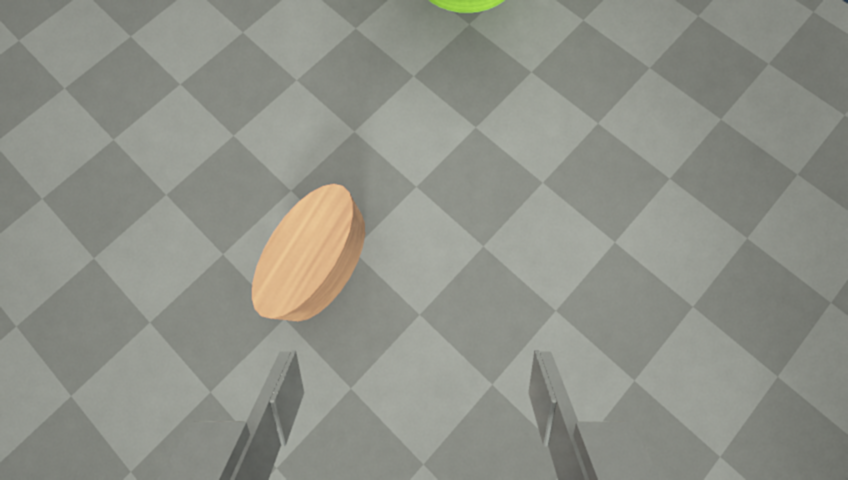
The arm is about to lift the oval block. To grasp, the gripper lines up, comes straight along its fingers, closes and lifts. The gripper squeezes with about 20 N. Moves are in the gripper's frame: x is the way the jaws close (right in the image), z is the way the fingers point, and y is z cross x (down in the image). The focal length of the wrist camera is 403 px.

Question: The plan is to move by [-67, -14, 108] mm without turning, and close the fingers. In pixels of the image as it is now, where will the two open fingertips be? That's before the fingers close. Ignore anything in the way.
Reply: [233, 211] and [370, 210]

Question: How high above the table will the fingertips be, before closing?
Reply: 29 mm

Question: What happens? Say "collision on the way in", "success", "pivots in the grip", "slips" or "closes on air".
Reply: success

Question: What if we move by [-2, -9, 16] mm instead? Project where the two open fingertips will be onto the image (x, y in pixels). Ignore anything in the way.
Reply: [303, 321] and [517, 321]

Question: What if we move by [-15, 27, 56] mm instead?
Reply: [310, 328] and [467, 328]
